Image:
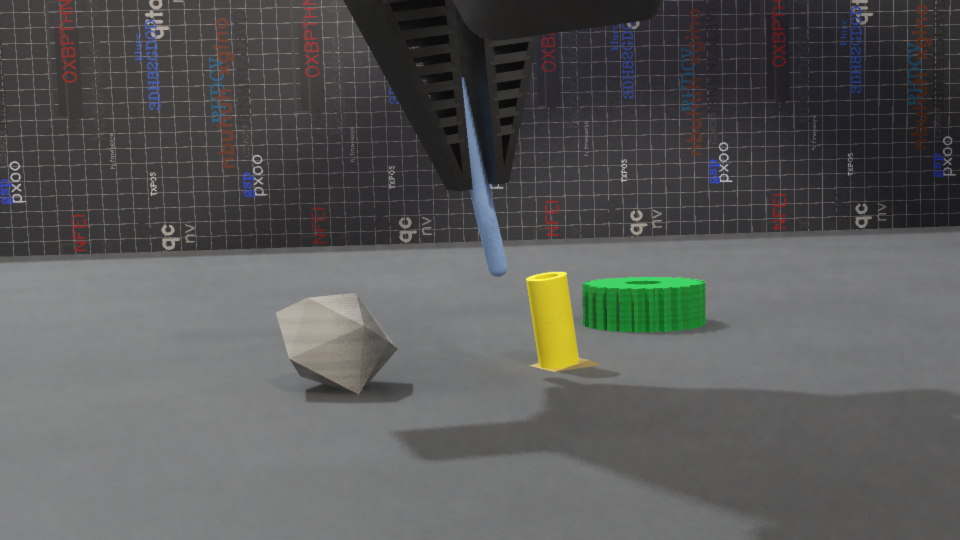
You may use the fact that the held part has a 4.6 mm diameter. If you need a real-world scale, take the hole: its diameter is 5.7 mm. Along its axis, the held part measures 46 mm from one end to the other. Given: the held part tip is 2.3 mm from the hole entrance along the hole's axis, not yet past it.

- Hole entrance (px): [546, 276]
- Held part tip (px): [499, 276]
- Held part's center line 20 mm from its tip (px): [480, 192]
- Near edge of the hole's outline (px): [546, 278]
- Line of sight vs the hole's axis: 80°
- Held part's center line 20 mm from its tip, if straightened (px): [486, 190]
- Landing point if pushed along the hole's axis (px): [501, 285]
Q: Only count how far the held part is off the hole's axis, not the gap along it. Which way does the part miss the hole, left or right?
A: left
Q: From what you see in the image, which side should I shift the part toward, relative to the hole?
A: The right
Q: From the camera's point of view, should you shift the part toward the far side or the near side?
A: The far side
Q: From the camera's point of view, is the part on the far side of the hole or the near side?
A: The near side
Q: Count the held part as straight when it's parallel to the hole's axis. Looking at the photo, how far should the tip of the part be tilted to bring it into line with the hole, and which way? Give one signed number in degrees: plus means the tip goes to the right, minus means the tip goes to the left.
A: -4°
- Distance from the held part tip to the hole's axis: 11 mm
